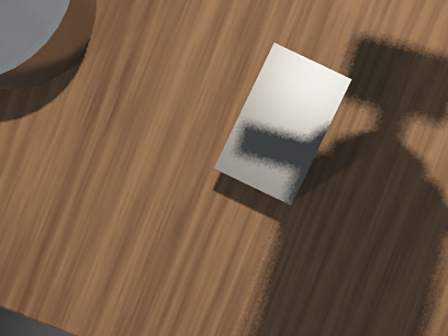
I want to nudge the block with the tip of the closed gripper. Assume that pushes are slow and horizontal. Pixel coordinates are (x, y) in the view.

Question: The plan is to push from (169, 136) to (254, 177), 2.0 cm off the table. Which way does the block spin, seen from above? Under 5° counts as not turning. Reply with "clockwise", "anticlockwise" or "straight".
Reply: anticlockwise
